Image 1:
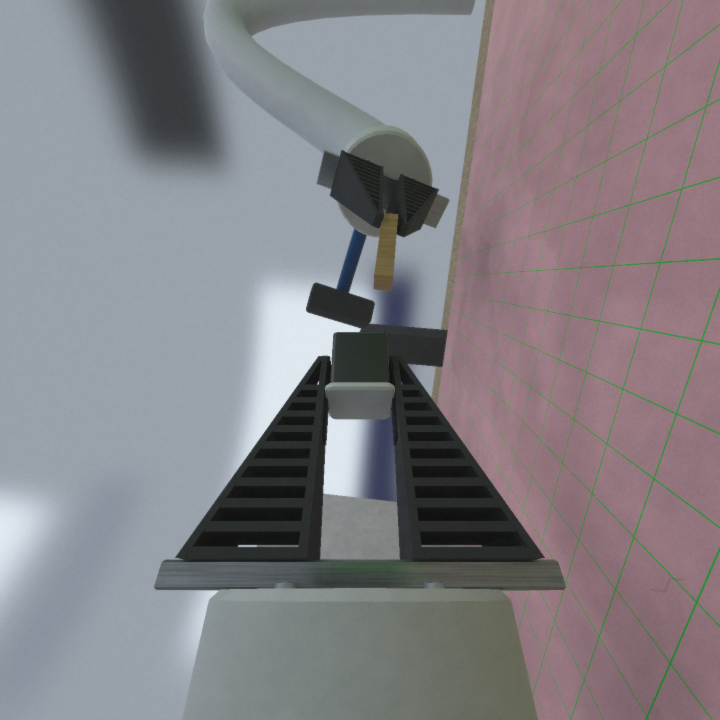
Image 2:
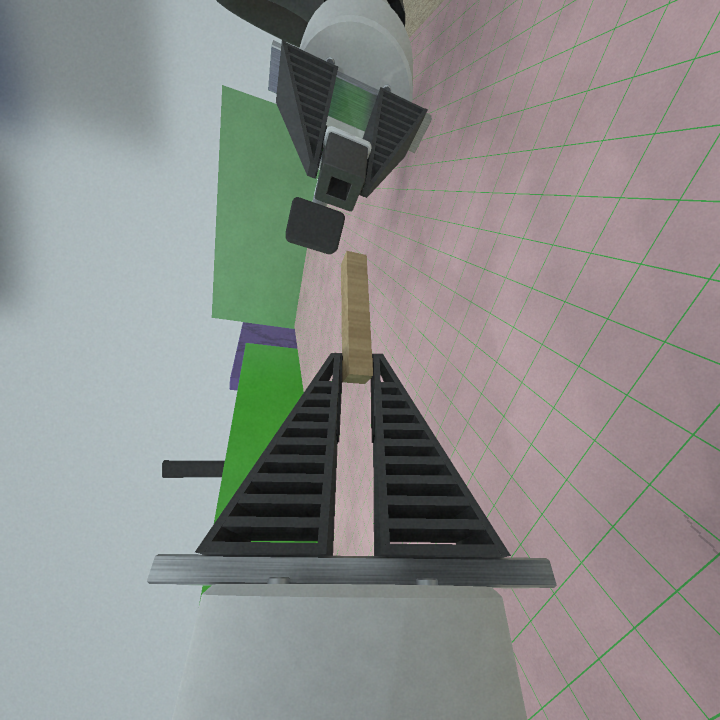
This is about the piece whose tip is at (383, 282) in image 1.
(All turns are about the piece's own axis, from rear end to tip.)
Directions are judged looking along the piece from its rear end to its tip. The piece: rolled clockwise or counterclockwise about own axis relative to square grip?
clockwise
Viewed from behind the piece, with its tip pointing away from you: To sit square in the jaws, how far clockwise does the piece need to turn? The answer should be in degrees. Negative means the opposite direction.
-18
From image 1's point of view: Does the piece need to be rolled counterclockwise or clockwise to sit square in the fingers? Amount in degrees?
clockwise, 18 degrees
